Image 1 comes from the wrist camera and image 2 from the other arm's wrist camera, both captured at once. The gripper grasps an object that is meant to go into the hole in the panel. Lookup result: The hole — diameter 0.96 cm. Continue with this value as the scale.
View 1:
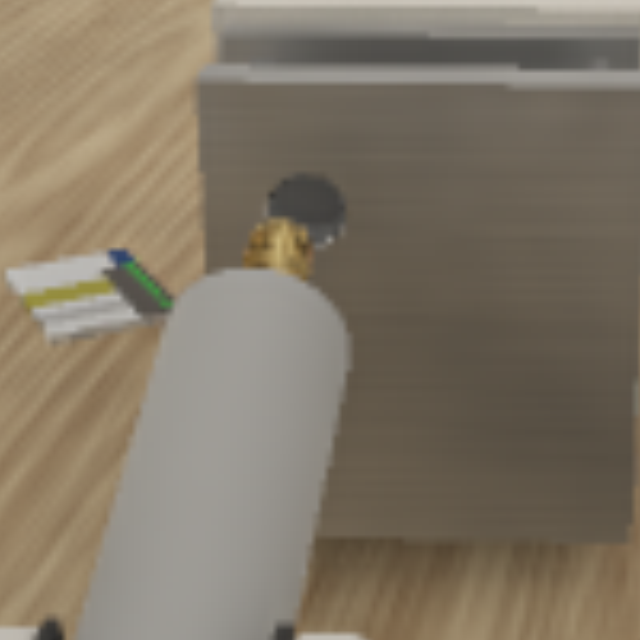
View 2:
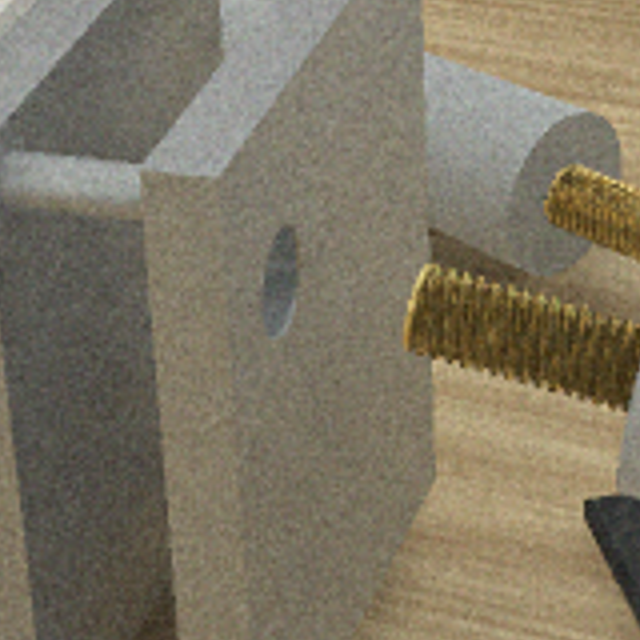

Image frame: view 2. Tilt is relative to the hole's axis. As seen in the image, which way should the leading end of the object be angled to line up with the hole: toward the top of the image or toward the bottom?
bottom

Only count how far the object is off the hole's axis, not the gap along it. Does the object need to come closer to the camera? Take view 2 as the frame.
No.

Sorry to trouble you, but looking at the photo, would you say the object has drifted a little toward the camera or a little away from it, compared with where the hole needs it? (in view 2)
toward

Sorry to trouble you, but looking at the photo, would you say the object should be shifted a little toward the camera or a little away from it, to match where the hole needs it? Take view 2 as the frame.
away

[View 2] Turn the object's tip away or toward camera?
away

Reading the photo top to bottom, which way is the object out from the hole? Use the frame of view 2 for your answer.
Toward the bottom
